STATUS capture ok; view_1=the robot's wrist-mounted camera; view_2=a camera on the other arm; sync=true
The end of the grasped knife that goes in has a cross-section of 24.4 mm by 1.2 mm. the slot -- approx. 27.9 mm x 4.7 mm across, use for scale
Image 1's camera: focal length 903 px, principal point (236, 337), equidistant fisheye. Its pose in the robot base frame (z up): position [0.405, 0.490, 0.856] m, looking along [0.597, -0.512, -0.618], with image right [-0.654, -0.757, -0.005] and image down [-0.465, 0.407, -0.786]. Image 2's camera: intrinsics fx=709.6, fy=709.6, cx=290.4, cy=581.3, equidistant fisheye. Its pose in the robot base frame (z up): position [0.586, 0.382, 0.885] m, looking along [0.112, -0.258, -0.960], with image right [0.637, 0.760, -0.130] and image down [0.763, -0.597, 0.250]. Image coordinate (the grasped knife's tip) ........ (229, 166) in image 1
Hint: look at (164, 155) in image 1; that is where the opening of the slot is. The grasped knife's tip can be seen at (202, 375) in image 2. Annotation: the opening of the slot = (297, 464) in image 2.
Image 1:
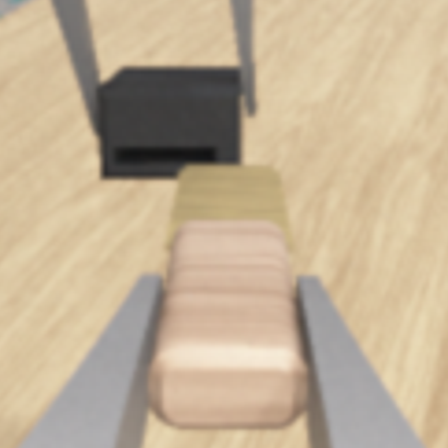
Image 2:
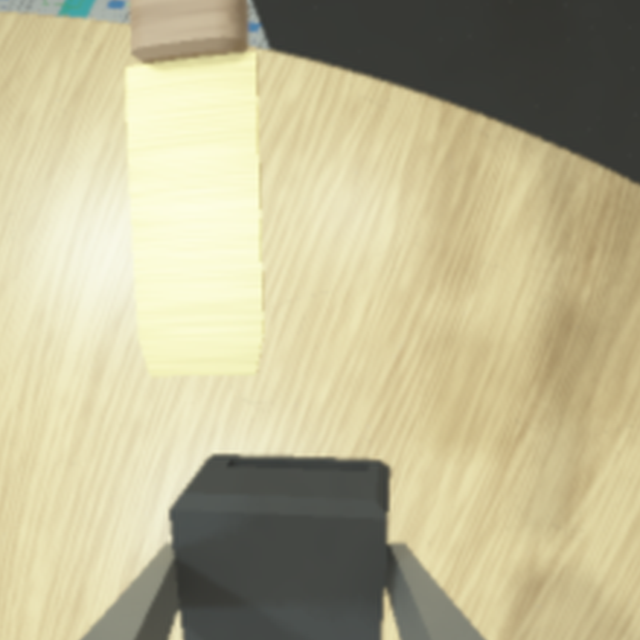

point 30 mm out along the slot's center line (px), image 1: (154, 181)
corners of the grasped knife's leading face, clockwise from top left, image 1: (189, 165), (270, 165), (270, 168), (189, 167)
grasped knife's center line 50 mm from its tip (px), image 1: (229, 228)
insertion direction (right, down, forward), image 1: [0.00, -0.40, 0.92]
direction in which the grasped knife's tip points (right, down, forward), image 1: [-0.01, -0.43, 0.90]
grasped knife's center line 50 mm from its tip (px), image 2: (191, 116)
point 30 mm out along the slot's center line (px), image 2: (295, 313)
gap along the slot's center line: 18.4 mm
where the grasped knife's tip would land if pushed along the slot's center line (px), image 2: (207, 464)
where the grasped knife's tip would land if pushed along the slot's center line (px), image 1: (230, 152)

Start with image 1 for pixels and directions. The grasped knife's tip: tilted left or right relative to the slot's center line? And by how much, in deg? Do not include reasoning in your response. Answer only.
0°

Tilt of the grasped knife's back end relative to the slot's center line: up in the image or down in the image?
down

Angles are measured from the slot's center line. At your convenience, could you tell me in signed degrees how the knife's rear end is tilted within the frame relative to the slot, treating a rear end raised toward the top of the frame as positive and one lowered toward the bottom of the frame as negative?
-2°

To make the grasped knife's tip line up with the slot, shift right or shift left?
left

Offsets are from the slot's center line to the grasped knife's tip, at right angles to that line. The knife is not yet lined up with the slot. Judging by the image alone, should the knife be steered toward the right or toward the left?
Toward the left
